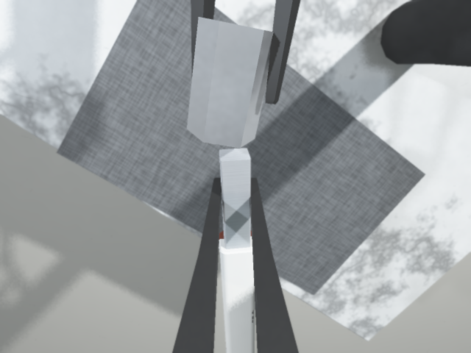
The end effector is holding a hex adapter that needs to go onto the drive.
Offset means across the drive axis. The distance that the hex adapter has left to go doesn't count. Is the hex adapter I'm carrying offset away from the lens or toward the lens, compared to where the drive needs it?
It's offset toward the lens.
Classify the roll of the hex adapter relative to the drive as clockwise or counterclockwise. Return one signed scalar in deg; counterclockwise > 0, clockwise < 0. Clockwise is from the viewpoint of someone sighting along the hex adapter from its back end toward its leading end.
-2.0
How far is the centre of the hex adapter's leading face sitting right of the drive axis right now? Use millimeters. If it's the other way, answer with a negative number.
-5.3
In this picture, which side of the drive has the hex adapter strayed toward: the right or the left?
It has strayed toward the left.
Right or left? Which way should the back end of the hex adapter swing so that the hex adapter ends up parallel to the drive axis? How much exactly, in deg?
11.5° left
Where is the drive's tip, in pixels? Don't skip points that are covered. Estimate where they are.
(234, 154)
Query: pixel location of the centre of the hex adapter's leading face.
(221, 134)
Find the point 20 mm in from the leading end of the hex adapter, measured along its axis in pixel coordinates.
(229, 85)
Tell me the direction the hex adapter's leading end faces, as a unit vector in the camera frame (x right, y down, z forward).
[-0.18, 0.87, 0.46]
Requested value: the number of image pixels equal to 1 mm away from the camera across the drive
0.9
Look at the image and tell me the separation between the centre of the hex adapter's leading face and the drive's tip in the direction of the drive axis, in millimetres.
10.1
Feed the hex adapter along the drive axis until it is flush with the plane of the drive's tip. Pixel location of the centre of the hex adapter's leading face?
(222, 156)
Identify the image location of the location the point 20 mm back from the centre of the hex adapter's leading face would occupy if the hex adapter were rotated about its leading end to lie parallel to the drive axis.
(218, 84)
